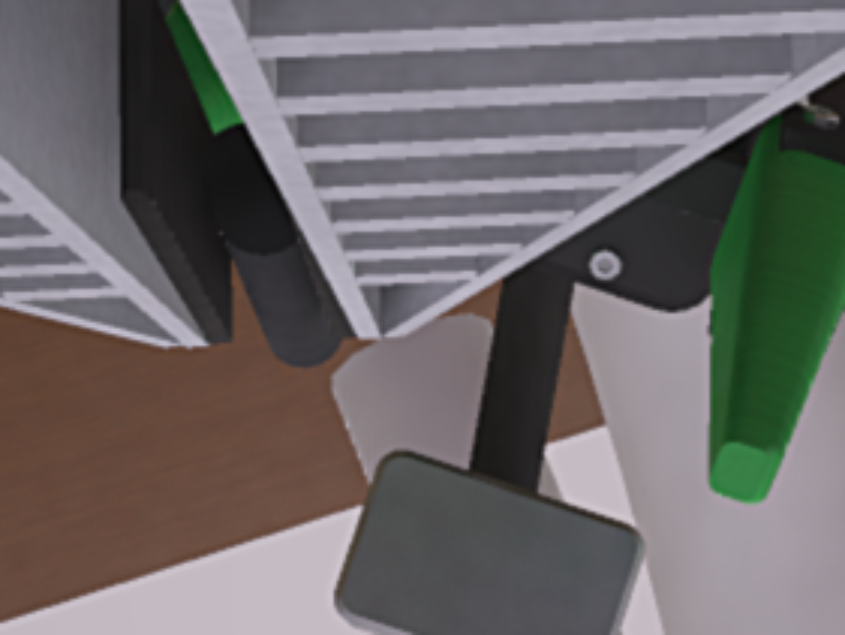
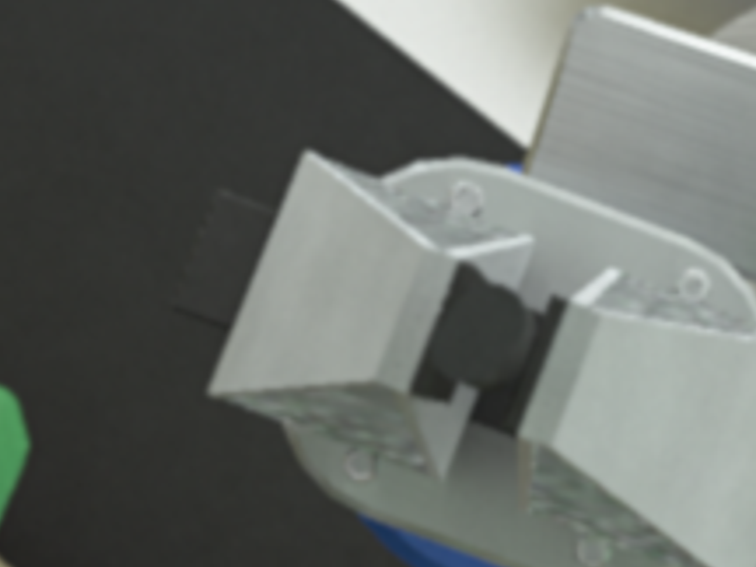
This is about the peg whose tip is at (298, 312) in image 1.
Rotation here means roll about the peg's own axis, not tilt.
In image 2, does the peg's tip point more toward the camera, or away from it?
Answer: Toward

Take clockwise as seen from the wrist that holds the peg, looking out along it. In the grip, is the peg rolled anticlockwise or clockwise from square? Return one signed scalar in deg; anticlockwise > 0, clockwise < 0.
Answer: +19

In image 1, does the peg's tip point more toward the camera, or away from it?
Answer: Away

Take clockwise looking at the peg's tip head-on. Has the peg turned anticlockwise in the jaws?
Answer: No

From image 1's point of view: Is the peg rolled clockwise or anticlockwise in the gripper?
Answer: Anticlockwise

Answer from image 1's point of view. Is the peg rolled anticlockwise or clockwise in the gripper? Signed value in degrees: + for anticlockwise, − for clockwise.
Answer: +19
